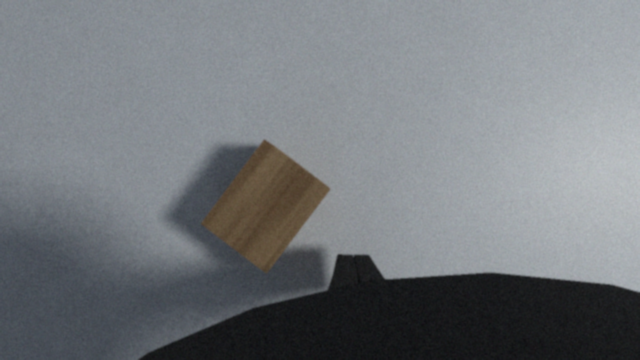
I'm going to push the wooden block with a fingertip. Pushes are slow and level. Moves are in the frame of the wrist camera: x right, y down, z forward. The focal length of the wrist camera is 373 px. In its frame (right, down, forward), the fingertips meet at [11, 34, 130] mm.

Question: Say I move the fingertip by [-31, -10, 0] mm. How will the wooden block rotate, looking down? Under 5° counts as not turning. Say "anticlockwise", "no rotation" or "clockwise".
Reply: clockwise

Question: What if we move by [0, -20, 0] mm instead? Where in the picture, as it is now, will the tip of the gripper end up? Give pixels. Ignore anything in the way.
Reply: [352, 220]
